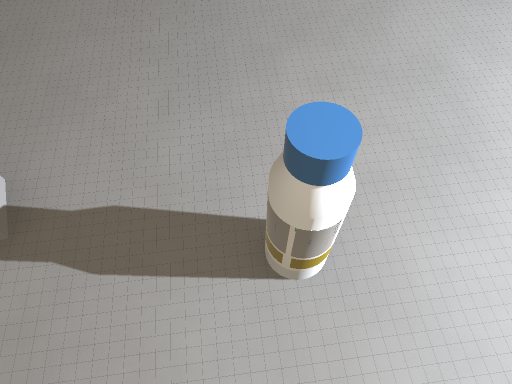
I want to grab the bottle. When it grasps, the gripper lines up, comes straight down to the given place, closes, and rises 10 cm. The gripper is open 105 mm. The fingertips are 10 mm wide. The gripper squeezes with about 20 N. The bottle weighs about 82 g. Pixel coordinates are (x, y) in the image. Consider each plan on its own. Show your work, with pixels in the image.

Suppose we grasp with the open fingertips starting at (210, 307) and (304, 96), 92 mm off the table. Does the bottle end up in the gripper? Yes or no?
Way in: clear.
The fingers overlap it by 21 mm from their tips.
They only catch its edge, so the first finger pushes it aside.
Answer: No

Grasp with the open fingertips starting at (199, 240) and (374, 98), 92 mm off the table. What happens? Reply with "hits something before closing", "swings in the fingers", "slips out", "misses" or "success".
Way in: clear.
The fingers overlap it by 21 mm from their tips.
Width at the pads: 29 mm
Once gripped, the pads press on it about 10° from head-on.
Weight: about 82 g
Center of mass: (304, 210), 6 mm horizontally from the middle of where it's gripped
The pads can hold that.
Answer: success

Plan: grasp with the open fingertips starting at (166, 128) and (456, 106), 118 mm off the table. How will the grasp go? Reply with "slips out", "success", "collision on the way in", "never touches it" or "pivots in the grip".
Way in: clear.
Between the pads: nothing. They close 5 mm short of it.
Answer: never touches it
